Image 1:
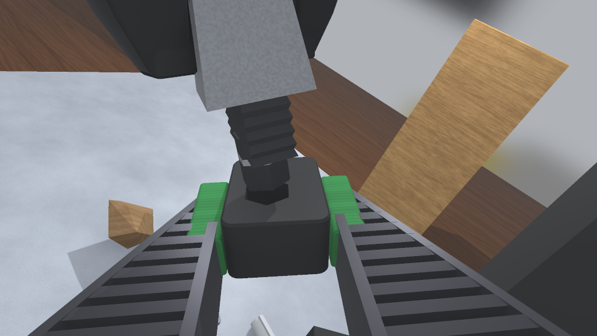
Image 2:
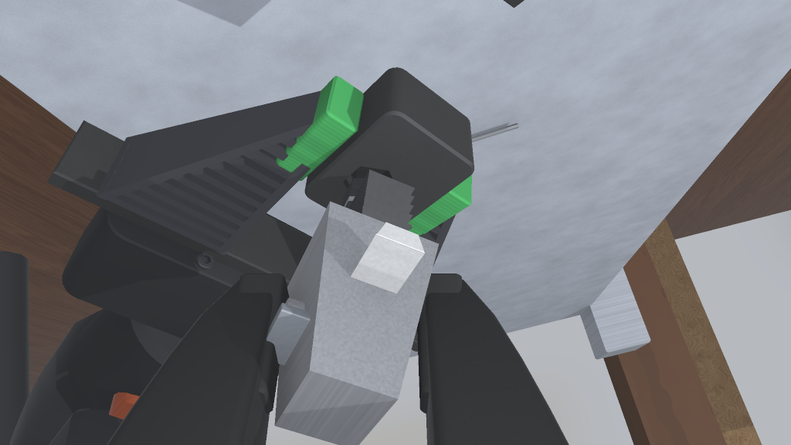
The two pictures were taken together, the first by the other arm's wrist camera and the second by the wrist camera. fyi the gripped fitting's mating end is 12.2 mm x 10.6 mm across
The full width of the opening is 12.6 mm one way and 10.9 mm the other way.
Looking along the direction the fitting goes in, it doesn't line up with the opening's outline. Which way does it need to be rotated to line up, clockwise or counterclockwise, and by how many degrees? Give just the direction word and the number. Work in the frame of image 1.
clockwise 17
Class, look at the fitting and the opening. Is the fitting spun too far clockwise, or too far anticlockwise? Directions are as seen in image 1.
anticlockwise
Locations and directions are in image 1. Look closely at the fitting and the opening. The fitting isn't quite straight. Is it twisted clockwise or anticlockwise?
anticlockwise
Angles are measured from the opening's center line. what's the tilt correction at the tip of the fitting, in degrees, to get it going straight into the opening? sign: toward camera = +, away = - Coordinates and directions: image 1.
-4°
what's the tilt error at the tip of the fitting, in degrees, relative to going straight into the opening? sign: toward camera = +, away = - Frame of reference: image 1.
+4°
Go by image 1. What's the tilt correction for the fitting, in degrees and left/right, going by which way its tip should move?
6° left
